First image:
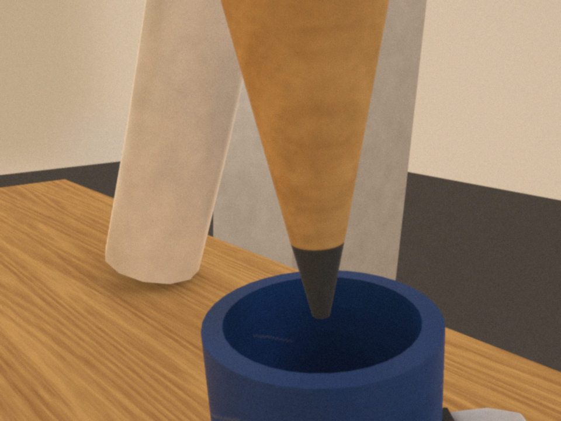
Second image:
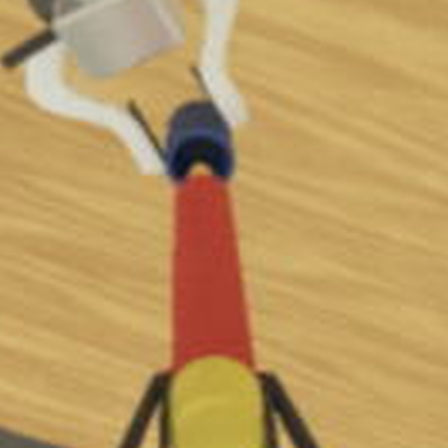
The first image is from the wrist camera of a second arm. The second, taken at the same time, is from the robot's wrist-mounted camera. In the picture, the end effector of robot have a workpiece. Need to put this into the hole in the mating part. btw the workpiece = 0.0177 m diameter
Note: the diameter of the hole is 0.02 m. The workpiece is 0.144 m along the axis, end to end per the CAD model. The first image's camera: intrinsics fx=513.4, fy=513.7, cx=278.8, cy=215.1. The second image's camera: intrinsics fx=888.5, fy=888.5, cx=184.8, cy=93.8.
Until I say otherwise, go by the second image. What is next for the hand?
It's lined up and straight, so push it straight in.
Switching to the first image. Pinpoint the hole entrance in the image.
(320, 316)
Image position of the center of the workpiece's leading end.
(321, 314)
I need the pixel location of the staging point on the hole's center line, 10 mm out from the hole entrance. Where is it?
(316, 223)
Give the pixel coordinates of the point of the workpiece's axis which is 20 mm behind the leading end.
(311, 116)
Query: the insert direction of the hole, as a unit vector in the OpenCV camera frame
[0.06, 0.96, 0.28]
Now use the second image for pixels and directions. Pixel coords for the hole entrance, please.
(200, 163)
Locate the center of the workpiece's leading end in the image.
(200, 163)
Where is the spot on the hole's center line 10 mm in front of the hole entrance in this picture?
(200, 174)
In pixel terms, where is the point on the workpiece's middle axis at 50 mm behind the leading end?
(204, 225)
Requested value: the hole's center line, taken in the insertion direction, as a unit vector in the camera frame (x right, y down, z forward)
[0.00, -0.28, 0.96]
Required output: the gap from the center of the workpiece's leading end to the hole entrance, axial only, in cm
0.02 cm
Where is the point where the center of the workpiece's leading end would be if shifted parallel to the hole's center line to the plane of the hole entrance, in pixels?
(200, 163)
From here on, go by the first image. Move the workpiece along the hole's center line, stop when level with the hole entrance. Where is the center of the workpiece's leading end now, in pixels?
(321, 316)
